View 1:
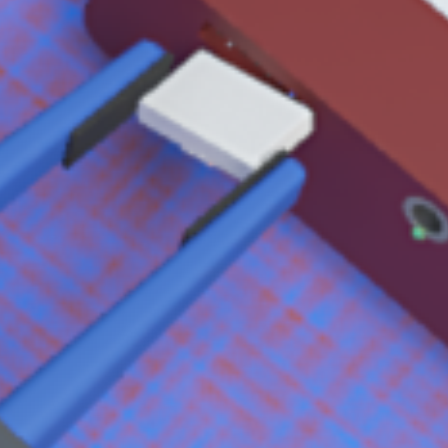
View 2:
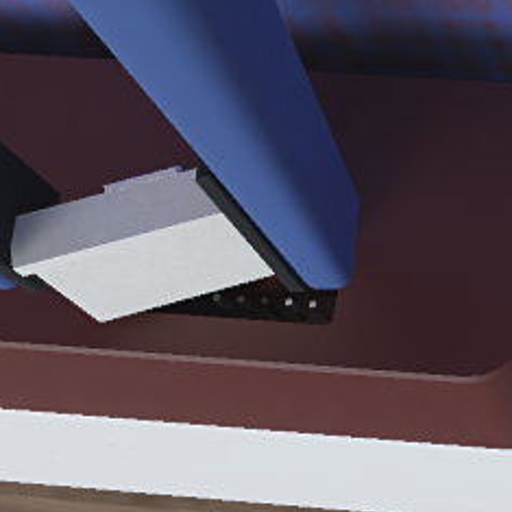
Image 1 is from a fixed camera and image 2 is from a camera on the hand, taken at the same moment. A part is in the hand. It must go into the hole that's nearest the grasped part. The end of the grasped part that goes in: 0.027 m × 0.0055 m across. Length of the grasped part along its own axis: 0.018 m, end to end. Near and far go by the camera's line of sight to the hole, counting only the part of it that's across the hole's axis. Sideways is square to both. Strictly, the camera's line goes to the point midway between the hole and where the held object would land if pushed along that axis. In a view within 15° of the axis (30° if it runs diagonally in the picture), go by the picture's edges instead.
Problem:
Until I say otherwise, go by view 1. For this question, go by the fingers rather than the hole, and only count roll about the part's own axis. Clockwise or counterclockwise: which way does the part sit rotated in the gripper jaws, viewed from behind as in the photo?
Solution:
Counterclockwise
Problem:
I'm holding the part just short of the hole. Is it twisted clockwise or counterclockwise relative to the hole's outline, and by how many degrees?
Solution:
Counterclockwise, 22 degrees.
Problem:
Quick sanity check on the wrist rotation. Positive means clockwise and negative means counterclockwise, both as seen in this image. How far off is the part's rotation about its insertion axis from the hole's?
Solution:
-22°
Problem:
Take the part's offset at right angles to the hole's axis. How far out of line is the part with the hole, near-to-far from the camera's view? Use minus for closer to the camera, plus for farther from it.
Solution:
+1.7 mm
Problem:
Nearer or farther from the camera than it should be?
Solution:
farther
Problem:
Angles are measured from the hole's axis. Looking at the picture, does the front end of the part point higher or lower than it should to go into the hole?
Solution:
lower
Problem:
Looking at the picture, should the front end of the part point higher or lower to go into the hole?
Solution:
higher
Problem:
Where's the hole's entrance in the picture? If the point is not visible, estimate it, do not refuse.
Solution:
x=256, y=74
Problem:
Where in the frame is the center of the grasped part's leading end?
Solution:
x=256, y=89
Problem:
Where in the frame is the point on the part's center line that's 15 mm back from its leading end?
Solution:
x=203, y=134
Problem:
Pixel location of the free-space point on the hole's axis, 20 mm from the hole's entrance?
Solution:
x=188, y=137
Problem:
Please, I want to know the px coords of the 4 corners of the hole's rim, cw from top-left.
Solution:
x=205, y=19, x=316, y=113, x=307, y=128, x=197, y=35
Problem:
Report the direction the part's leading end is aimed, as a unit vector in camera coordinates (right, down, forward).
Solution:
[0.74, -0.59, 0.33]
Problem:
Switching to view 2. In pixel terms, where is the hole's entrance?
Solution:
x=224, y=293
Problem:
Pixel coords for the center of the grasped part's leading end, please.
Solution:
x=208, y=272
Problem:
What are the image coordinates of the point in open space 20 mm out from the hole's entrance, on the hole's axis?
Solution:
x=147, y=220
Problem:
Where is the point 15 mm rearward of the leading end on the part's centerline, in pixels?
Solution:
x=156, y=217
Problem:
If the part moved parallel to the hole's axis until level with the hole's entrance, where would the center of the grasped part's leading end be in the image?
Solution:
x=213, y=276
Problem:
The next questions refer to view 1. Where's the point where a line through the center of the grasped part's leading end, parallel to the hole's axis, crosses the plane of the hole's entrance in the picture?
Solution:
x=260, y=85
